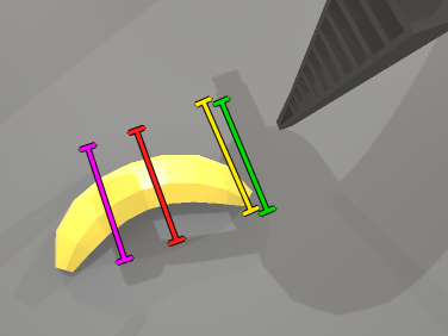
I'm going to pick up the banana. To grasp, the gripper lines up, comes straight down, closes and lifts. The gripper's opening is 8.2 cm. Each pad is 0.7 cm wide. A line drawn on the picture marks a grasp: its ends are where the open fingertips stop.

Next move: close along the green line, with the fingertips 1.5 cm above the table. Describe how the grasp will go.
The fingers miss it, and close on air.
